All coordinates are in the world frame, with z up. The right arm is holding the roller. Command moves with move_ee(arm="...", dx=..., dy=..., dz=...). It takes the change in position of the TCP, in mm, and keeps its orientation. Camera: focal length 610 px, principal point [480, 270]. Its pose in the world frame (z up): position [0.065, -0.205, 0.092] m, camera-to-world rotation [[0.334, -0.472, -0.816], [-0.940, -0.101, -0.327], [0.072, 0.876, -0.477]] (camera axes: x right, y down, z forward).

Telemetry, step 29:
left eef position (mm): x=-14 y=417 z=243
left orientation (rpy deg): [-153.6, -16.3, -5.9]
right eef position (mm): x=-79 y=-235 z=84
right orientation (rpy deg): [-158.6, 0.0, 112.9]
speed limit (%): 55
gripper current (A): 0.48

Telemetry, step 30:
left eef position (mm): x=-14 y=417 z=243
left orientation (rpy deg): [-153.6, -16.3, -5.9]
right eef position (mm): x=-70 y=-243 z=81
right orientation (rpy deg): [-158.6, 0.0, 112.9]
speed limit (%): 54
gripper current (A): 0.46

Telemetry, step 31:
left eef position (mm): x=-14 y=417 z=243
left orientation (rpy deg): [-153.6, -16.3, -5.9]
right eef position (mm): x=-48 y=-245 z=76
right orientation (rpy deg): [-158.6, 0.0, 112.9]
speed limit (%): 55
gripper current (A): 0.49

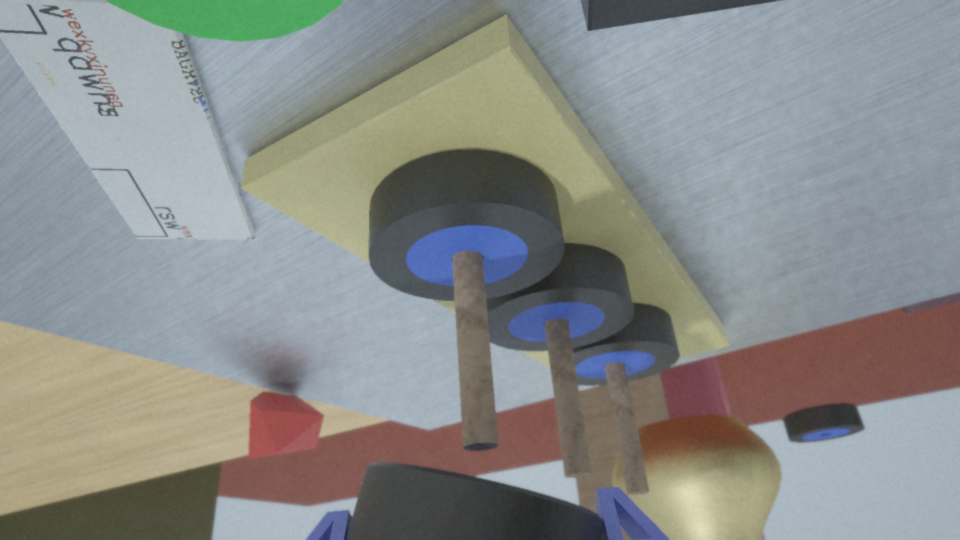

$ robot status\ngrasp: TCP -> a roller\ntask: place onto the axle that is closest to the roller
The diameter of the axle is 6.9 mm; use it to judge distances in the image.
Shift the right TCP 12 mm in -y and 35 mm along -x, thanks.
move_ee(arm="right", dx=-35, dy=-12, dz=0)

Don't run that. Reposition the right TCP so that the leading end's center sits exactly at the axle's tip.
move_ee(arm="right", dx=-1, dy=-1, dz=-9)
